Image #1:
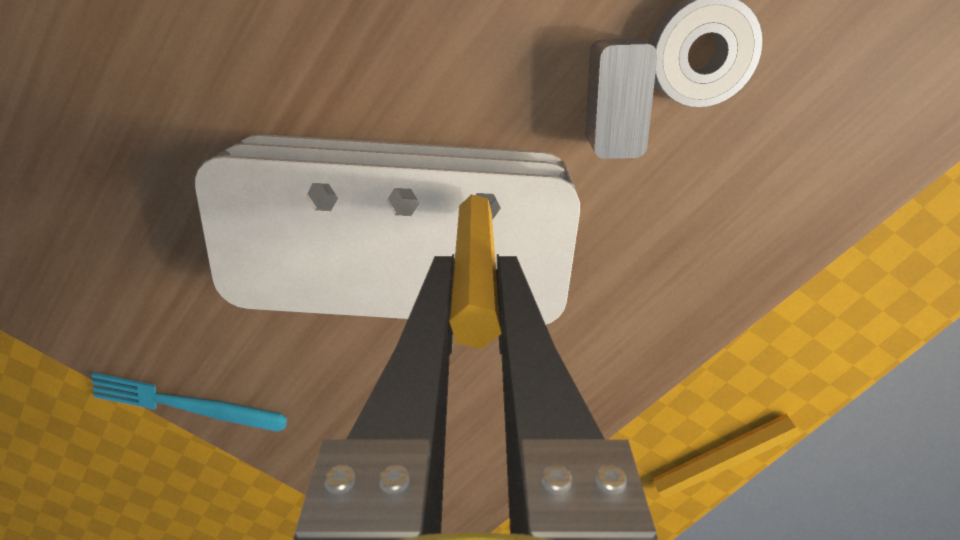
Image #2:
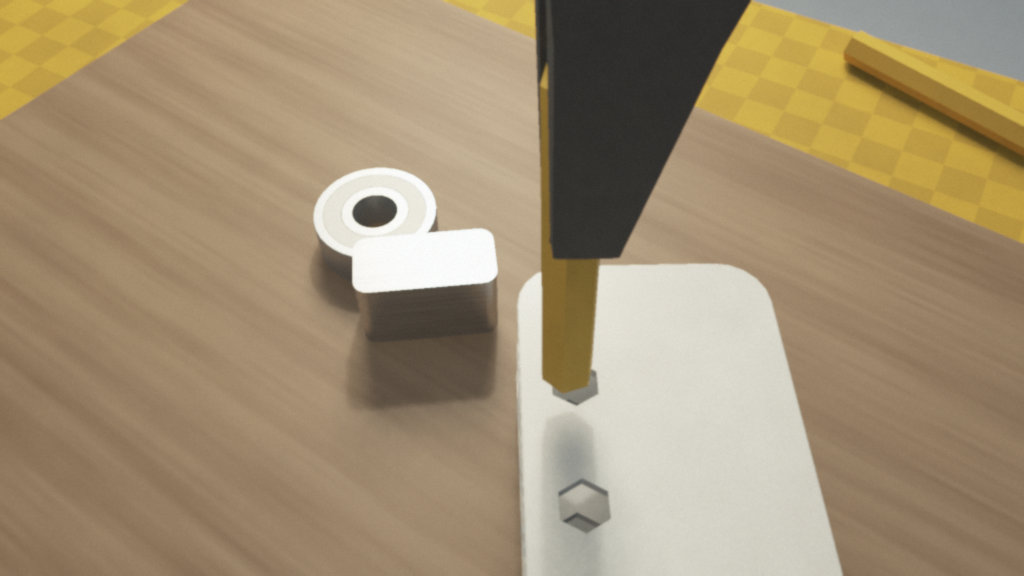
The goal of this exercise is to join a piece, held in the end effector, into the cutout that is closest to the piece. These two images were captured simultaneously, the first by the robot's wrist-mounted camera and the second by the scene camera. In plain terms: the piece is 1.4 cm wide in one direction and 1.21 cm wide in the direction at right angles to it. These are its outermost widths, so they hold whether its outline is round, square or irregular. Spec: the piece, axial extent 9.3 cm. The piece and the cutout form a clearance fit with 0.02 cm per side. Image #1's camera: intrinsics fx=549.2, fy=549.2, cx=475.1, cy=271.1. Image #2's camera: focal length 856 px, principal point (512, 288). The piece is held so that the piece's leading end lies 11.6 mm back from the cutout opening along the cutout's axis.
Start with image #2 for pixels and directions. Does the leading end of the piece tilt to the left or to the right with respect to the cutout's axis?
Right
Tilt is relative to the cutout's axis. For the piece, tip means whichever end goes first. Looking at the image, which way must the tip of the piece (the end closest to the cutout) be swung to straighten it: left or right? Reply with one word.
left
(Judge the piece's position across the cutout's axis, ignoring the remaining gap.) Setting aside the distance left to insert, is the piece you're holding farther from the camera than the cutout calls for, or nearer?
Nearer
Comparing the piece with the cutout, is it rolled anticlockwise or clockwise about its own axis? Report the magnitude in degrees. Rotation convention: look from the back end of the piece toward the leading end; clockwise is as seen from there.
13° clockwise
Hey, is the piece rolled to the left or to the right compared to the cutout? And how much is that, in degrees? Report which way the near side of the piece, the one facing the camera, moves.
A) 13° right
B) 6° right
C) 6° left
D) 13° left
D
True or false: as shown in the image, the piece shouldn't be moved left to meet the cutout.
True
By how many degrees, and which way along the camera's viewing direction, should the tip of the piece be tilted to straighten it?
2° away from the camera
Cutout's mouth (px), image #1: (484, 207)
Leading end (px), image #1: (475, 209)
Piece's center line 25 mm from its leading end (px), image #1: (475, 232)
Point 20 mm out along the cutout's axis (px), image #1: (483, 224)
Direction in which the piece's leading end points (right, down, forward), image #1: [0.00, -0.43, 0.90]
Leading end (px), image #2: (567, 371)
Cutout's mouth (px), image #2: (574, 382)
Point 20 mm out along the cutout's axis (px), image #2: (579, 341)
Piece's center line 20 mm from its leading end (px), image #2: (568, 324)
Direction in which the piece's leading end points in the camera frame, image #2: [0.03, 0.64, 0.77]
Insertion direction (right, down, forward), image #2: [0.00, 0.61, 0.79]
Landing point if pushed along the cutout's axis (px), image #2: (564, 394)
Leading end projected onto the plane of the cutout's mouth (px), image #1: (476, 200)
